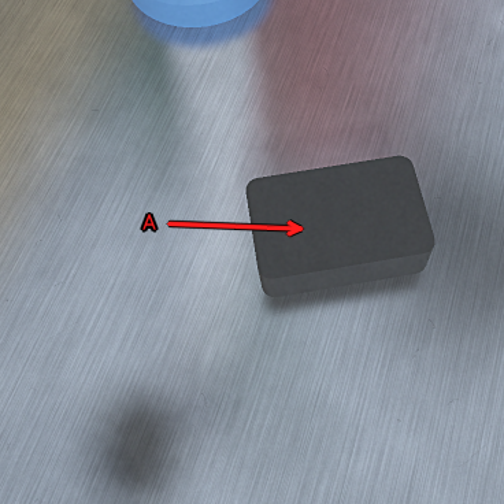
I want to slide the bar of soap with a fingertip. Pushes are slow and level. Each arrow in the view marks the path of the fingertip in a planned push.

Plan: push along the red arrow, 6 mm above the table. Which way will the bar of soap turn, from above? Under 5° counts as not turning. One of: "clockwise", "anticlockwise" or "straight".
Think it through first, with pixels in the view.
The push goes from (169, 223) to (300, 228).
In the view, it goes mostly right.
The center of mass is at (337, 226). Projected to the push's height, it's at (337, 231).
The push's line passes through the center of mass.
Pushing right, through the center of mass, slides it with almost no turn.
Answer: straight
